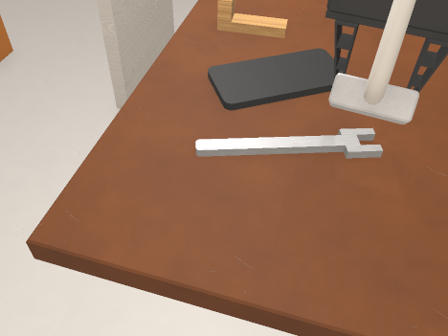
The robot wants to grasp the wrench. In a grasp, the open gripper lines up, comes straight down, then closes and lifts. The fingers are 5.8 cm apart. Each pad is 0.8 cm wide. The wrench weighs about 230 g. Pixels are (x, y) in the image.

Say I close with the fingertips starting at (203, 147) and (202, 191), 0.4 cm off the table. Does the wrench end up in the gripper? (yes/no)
no
